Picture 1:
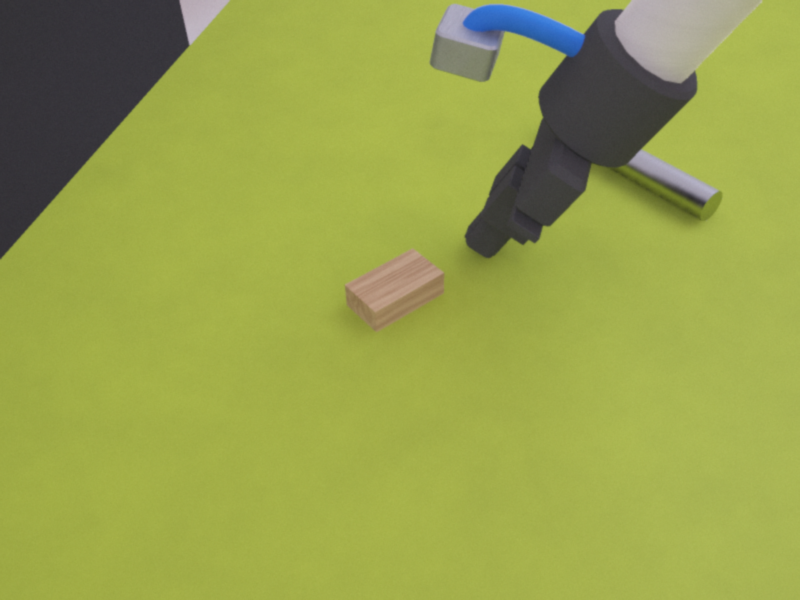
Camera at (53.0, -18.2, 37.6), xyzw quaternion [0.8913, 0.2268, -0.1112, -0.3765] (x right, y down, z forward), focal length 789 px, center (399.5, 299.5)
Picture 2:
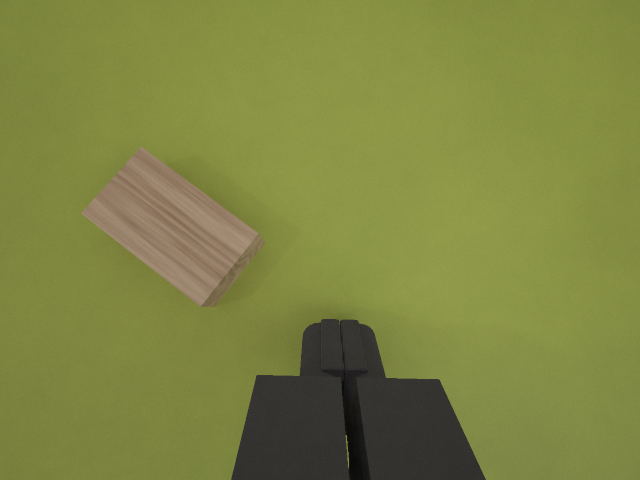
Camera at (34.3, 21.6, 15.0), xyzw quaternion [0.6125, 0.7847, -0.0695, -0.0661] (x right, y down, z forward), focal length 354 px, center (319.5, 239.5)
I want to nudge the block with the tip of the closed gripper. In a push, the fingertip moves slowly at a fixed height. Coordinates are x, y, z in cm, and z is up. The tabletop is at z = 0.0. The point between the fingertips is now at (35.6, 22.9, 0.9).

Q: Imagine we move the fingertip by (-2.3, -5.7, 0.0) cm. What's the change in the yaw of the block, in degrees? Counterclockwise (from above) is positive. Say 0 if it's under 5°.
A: 0
